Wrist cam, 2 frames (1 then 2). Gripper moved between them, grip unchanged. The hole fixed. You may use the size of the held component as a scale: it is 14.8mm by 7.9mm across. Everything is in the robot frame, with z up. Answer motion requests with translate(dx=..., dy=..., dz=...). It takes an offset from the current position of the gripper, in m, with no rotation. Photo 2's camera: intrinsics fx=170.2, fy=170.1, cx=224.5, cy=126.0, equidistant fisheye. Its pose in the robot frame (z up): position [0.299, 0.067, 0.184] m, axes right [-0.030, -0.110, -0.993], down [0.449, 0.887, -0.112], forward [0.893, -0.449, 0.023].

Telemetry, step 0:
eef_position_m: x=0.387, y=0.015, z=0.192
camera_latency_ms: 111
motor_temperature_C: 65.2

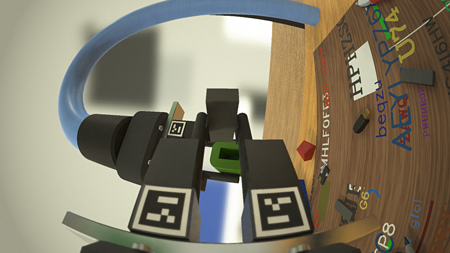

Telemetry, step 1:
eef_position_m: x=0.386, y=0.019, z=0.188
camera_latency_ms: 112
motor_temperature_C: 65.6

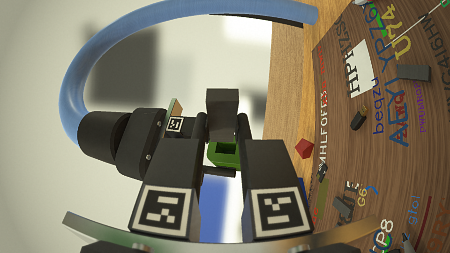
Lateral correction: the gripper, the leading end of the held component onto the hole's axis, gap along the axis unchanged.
translate(dx=0.001, dy=0.000, dz=0.002)
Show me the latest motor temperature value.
65.6 C
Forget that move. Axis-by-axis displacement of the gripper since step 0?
x=-0.001, y=0.004, z=-0.004
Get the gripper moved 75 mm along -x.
translate(dx=-0.075, dy=0.000, dz=0.000)
